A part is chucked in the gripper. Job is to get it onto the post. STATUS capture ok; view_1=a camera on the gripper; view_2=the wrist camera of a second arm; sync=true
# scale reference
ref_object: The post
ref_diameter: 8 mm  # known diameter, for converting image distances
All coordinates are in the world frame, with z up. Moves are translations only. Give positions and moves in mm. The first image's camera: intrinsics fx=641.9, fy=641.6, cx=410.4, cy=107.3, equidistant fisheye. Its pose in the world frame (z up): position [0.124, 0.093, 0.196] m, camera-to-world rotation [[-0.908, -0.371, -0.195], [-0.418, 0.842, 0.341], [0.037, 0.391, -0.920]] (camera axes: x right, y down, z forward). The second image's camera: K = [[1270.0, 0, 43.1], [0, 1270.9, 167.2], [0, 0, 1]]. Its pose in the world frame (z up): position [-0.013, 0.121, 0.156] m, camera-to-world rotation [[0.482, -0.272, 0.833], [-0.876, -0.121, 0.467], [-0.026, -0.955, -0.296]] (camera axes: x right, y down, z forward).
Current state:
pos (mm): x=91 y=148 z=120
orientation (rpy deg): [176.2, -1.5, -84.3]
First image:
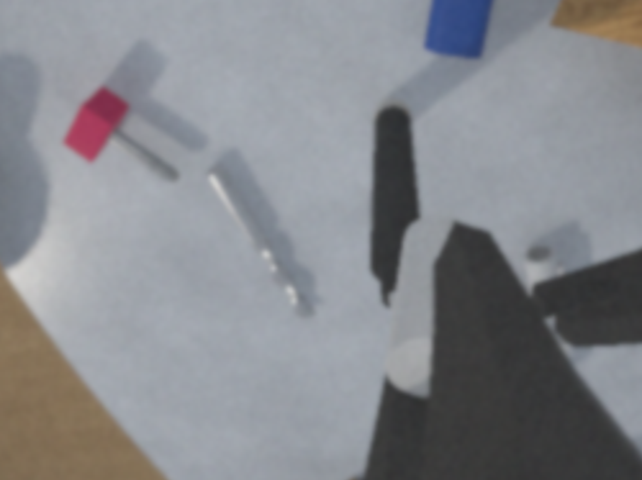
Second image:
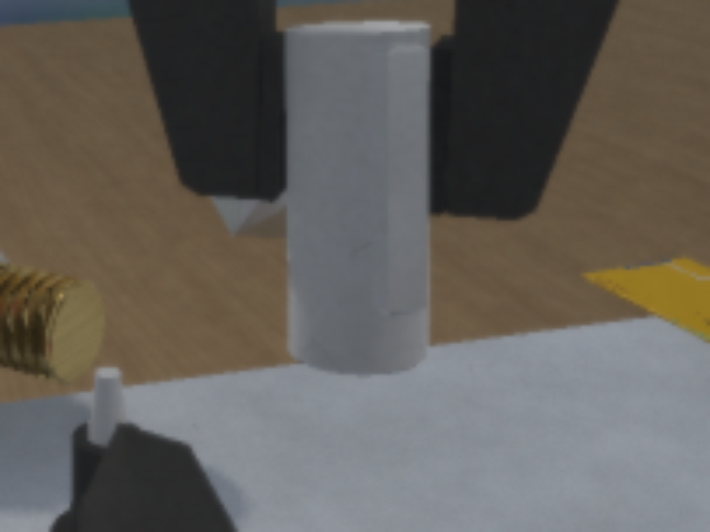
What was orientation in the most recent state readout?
[176.2, -1.5, -84.3]
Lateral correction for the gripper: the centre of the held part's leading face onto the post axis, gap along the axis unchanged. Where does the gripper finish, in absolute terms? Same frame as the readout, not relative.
x=88 y=171 z=120
